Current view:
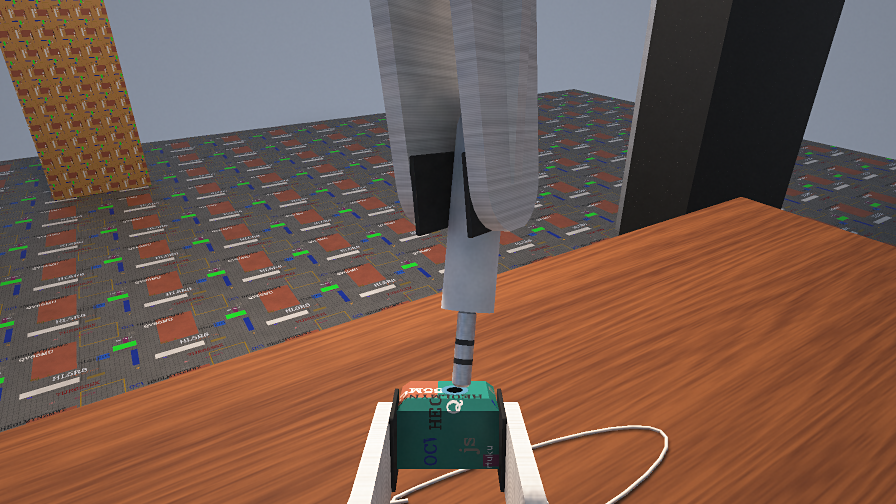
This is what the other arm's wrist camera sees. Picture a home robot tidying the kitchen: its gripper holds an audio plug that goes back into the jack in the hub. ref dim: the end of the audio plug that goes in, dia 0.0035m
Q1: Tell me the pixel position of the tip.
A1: (461,386)

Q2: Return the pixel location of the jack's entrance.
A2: (454,390)

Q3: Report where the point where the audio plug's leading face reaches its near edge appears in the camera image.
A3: (461,387)

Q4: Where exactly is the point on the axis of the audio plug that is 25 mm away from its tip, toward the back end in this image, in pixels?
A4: (472,251)

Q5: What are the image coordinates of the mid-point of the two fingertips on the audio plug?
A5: (472,227)

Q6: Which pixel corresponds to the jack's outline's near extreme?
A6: (454,392)

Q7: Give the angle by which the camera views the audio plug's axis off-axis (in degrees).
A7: 79°

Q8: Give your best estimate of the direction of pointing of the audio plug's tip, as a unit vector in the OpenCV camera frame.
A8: [-0.09, 1.00, -0.04]

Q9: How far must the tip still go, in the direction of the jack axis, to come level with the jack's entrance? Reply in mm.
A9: 13.6 mm

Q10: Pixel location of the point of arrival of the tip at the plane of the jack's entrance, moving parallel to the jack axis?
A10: (460,456)

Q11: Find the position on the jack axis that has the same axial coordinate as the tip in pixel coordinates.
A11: (454,337)

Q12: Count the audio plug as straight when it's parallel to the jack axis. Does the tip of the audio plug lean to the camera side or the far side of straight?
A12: It leans to the camera side, by 8°.

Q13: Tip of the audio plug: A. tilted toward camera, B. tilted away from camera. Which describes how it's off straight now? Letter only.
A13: A

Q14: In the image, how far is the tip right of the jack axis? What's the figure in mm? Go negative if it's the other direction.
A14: 1.3

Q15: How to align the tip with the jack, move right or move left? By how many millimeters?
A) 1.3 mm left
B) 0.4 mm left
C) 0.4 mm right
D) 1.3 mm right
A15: A

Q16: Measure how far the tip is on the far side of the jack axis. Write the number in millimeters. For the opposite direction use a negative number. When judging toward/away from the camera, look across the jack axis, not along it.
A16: -35.8

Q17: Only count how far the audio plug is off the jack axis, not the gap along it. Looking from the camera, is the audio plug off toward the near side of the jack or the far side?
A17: Near side

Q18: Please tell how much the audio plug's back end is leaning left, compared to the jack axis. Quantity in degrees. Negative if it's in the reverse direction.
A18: -5

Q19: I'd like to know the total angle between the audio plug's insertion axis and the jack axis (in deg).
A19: 9°
